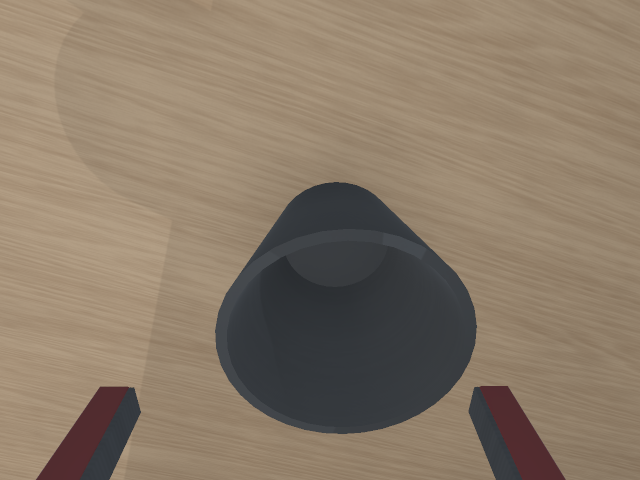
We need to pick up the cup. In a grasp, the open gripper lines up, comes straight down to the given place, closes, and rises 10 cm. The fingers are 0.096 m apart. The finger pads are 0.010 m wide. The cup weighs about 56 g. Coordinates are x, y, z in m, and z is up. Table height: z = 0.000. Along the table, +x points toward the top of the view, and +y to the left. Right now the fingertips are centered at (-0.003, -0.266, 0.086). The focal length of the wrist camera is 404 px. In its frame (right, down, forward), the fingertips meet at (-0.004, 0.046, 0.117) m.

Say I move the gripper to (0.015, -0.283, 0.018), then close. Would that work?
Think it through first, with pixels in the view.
Open fingertips: (233, 239) and (461, 239)
Their height above the table: 0.018 m
Way in: clear.
The fingers overlap it by 0.056 m from their tips.
Width at the pads: 0.075 m
Once gripped, the pads press on it about 10° from head-on.
Weight: about 56 g
Center of mass: (339, 277), 0.009 m horizontally from the middle of where it's gripped
The pads can hold that.
Answer: Yes

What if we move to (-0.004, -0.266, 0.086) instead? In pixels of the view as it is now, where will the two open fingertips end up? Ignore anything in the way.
(139, 402) and (469, 401)

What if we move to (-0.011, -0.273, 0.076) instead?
(177, 391) and (477, 390)

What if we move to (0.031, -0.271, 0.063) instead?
(162, 257) and (480, 258)

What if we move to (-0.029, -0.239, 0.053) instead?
(114, 379) and (360, 379)
